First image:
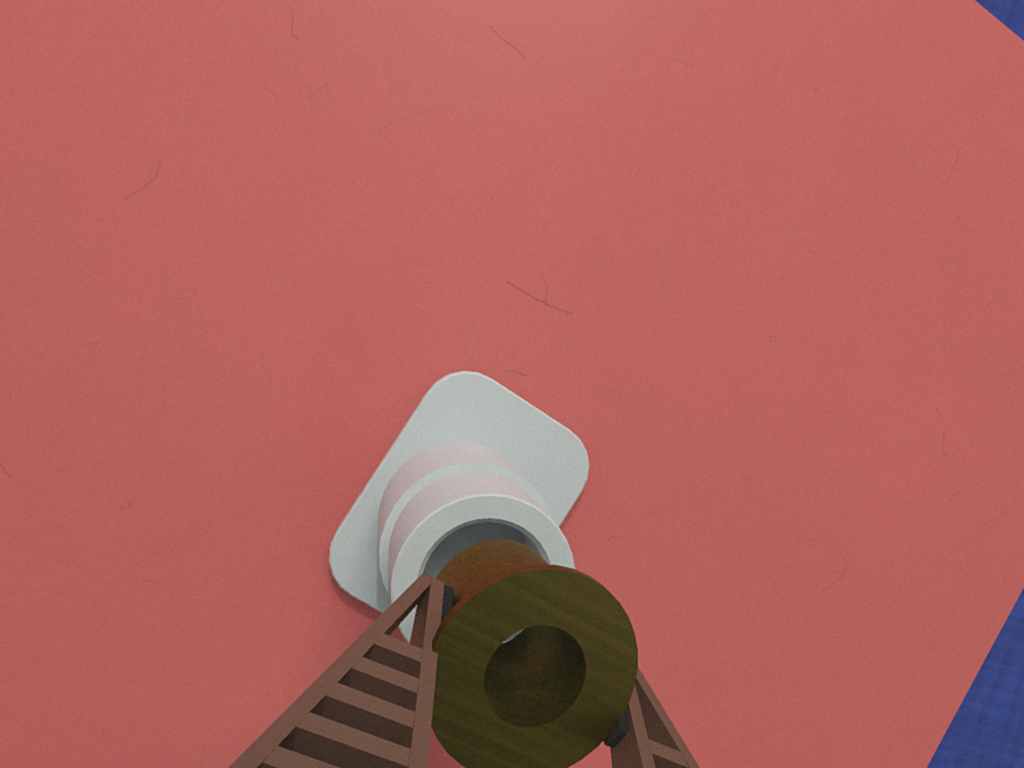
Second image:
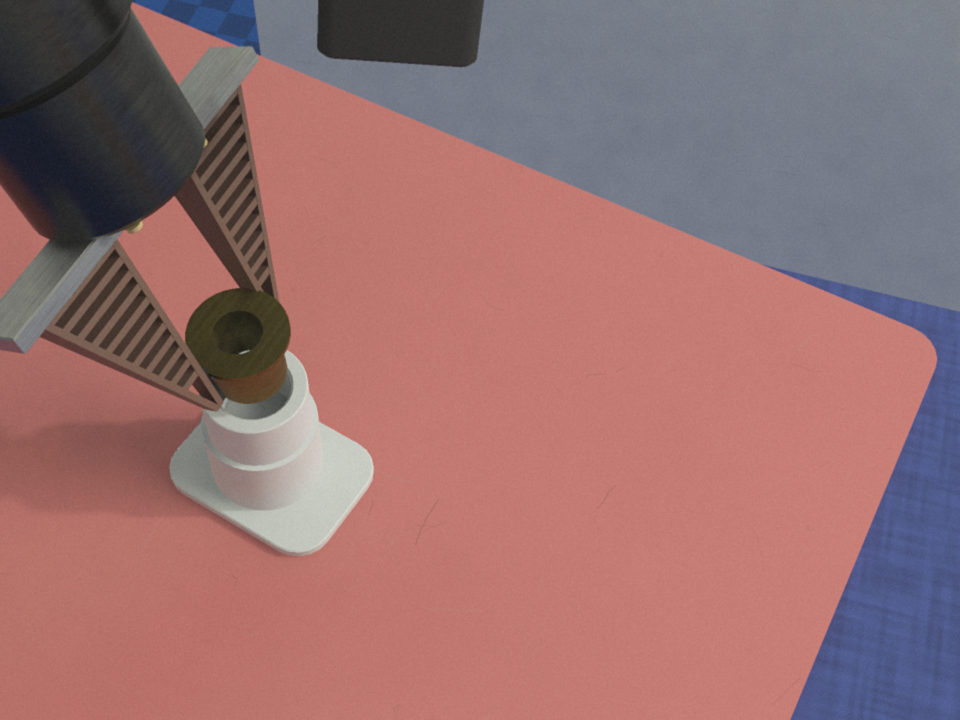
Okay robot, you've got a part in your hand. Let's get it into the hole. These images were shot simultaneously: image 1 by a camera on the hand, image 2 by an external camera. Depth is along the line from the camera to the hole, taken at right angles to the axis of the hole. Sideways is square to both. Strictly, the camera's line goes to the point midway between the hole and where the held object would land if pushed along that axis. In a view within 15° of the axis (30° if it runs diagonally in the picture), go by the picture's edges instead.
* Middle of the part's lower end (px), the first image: (493, 604)
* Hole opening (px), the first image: (485, 586)
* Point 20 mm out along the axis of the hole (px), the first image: (504, 628)
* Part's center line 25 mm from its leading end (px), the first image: (534, 674)
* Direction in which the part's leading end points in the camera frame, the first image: [-0.27, -0.13, 0.95]
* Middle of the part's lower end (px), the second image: (250, 371)
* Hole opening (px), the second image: (253, 386)
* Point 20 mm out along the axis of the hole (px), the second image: (246, 353)
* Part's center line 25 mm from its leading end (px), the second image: (237, 333)
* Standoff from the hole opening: 9.3 mm
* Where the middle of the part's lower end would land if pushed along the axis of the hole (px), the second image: (253, 386)
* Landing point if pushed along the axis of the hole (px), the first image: (485, 586)
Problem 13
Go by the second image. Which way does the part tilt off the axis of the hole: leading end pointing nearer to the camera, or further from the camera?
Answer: Further
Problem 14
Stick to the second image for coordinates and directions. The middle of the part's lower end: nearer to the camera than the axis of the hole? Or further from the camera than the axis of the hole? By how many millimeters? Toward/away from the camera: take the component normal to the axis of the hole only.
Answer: 0.0 mm
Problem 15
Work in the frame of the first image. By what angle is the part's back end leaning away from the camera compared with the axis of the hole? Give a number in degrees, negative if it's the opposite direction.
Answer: 4
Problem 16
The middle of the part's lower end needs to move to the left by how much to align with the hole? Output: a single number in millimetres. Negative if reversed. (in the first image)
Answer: 0.0
